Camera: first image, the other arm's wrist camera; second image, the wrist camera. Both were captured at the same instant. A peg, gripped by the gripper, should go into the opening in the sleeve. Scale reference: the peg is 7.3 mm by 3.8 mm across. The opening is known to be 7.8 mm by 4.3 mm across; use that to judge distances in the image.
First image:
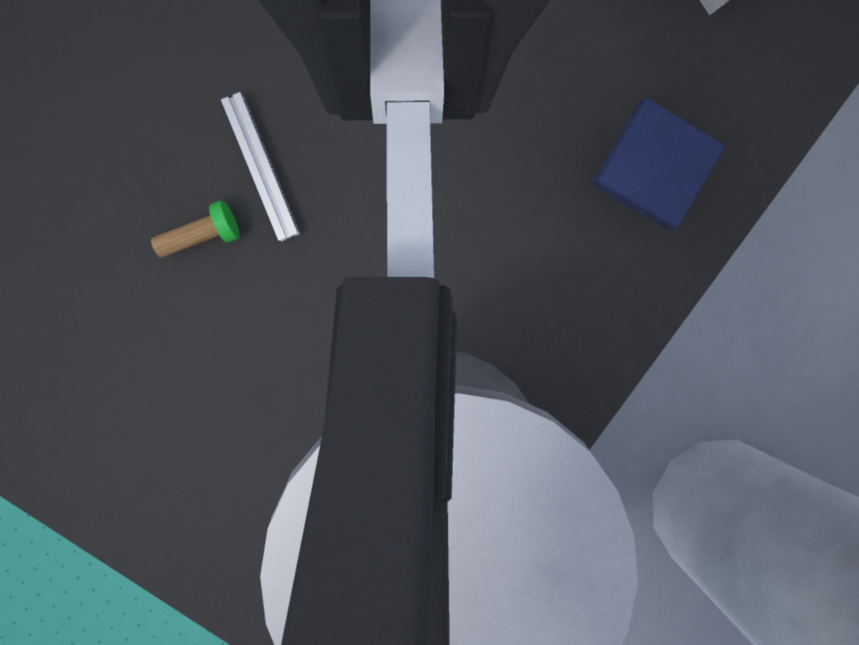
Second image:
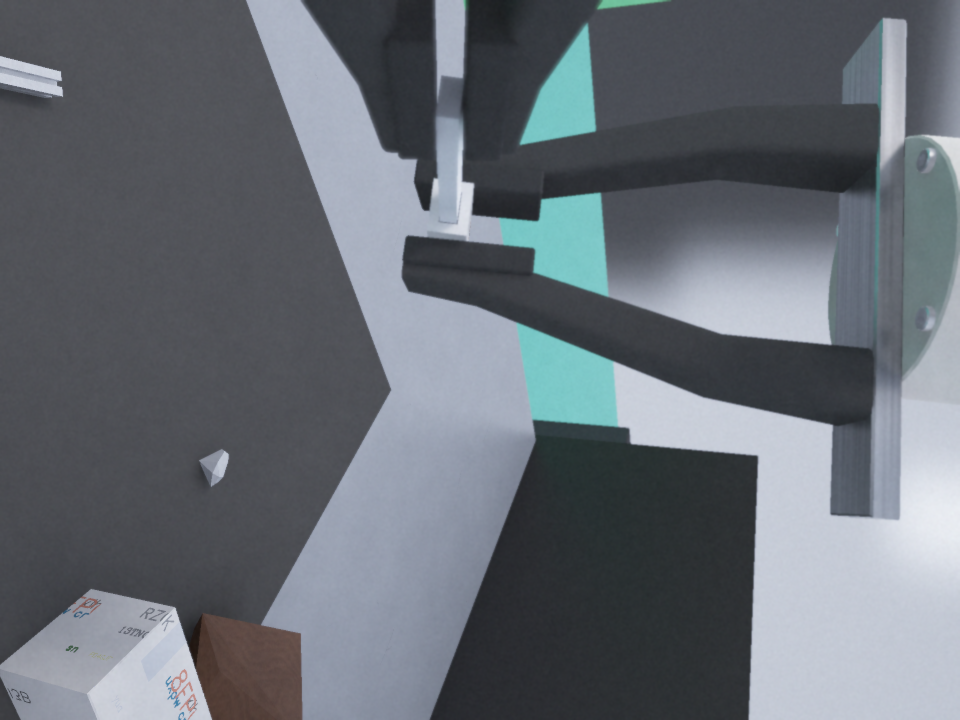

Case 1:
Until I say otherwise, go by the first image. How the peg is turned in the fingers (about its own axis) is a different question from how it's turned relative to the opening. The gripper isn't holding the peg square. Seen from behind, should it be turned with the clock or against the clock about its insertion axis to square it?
It should be turned against the clock.
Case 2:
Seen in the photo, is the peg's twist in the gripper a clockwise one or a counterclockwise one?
It's a clockwise twist.
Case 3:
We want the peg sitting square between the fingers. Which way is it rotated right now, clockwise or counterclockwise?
Right now it's rotated clockwise, by 7.1°.
